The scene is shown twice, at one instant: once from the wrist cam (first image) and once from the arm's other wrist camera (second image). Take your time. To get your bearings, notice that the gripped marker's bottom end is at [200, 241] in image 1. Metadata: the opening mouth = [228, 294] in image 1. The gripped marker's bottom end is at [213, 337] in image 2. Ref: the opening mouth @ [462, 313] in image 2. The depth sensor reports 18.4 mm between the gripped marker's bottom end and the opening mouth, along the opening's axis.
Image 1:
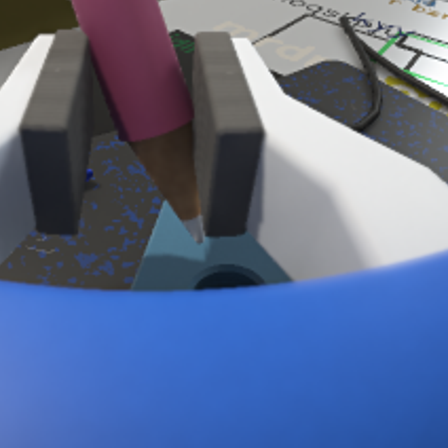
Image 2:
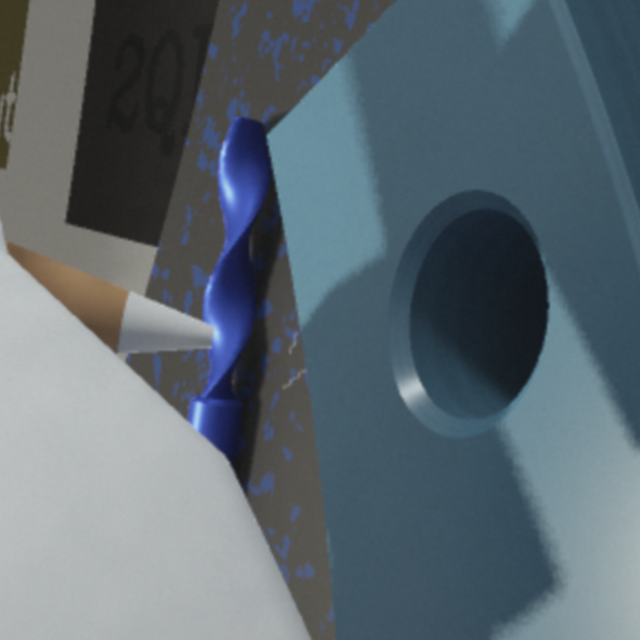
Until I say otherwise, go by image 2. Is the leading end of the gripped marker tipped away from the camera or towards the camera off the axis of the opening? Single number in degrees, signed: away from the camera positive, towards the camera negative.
-31

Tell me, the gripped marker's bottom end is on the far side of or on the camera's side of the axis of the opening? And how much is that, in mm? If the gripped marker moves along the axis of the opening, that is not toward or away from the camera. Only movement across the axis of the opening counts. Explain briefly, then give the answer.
Image 2: leading end at [213, 337], opening at [462, 313]
Image 1: leading end at [200, 241], opening at [228, 294]
Let g be the gap along the axis, d the offset away from image 2's camera, and s the offset downward in image 2
s ≈ 3.1 mm
In image 2 it looks 18.5 mm out along the axis: 0.74 g + 0.68 d - 0.02 s = 18.5
In image 1 it looks -8.1 mm across the axis (right is positive): -0.92 d - 0.39 s = -8.1
Solving: g = 18.2 mm, d = 7.5 mm
Answer: far side, 7.5 mm

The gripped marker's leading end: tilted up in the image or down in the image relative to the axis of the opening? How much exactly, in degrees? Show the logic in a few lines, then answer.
Leading end at [213, 337]
10 mm back along its center line: [84, 315]
If it were straight, that would be at [93, 327]
The difference has a component of 10.5 px up in the image
At about 13.56 px/mm, that's 10.5 / 13.56 = 0.8 mm
Its rear end leans asin(0.8 / 10) = 5° that way, so its leading end points down in the image
Answer: down, 5 degrees

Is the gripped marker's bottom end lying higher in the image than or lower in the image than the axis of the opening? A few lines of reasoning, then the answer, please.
Leading end at [213, 337], opening at [462, 313]
Gap along the axis ≈ 18.4 mm
Pushed straight in, it lands at [400, 349]
Its miss has a component of 39.6 px down in the image
Scale that way ≈ 12.68 px/mm
Offset = 39.6 / 12.68 = 3.1 mm
Answer: lower

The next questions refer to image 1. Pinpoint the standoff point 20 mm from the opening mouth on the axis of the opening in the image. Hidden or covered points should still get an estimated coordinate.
[240, 243]

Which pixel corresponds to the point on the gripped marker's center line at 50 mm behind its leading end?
[120, 17]

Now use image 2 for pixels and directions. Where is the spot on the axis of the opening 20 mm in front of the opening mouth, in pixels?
[251, 296]

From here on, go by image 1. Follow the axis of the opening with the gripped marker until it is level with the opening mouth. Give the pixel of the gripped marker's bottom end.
[193, 288]

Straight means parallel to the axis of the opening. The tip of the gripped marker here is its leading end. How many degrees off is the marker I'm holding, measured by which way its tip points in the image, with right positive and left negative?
25°

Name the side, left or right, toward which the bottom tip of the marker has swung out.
right
